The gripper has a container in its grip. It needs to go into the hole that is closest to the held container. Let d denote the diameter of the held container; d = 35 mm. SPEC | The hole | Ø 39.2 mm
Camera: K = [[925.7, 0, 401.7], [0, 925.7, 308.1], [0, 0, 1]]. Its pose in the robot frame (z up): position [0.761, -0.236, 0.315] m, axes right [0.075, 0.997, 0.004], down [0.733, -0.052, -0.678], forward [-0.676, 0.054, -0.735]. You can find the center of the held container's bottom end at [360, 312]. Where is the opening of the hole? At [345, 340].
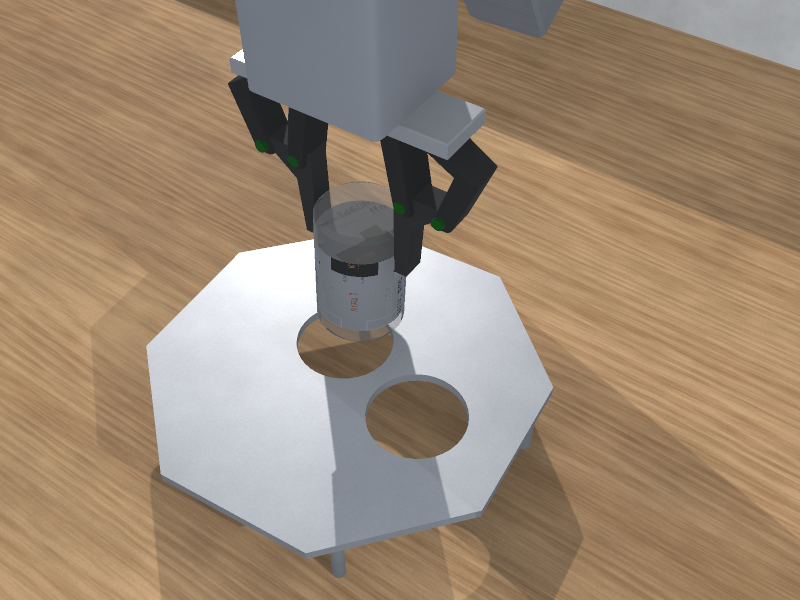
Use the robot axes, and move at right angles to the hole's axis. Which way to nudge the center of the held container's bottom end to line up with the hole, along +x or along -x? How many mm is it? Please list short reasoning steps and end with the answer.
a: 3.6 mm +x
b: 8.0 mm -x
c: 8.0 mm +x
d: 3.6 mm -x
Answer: Move right ≈ -6.9 mm, along [0.00, 1.00, 0.00]
Move to the far side ≈ -8.0 mm, along [-1.00, 0.00, 0.00]
x: -6.9 × 0.0 + -8.0 × -1.0 = 8.0 mm
Final answer: c
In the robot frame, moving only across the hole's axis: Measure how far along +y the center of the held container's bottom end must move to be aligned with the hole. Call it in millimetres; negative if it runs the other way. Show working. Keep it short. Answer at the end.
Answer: Move right ≈ -6.9 mm, along [0.00, 1.00, 0.00]
Move to the far side ≈ -8.0 mm, along [-1.00, 0.00, 0.00]
y: -6.9 × 1.0 + -8.0 × 0.0 = -6.9 mm
Final answer: -6.9
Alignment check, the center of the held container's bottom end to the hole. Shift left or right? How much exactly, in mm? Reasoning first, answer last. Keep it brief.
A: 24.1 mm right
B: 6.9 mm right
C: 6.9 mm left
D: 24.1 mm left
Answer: Lower end at [360, 312], hole at [345, 340]
Gap along the axis ≈ 7.7 mm
Pushed straight in, it lands at [361, 324]
Its miss has a component of 16.9 px right
Scale that way ≈ 2.46 px/mm
Offset = 16.9 / 2.46 = 6.9 mm
Final answer: C
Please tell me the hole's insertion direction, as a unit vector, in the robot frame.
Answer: [0.00, 0.00, -1.00]
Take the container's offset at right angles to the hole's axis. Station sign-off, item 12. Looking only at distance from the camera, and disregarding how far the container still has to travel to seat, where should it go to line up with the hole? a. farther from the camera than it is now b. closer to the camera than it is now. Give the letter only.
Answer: b
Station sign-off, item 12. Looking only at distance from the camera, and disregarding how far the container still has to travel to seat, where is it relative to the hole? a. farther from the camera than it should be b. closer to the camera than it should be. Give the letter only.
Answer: a
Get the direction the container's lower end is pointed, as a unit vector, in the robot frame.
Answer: [0.01, -0.03, -1.00]
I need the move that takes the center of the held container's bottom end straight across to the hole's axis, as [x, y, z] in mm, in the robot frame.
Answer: [8.0, -6.9, 0.0]
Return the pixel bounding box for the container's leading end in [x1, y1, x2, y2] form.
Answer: [322, 284, 399, 340]
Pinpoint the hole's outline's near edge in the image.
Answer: [346, 378]
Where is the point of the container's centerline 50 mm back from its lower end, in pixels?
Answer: [361, 218]
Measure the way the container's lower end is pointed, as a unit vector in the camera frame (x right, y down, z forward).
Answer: [-0.04, 0.68, 0.73]
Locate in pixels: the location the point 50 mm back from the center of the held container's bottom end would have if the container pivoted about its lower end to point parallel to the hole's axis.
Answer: [356, 219]
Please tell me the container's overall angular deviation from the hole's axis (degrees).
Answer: 2 degrees
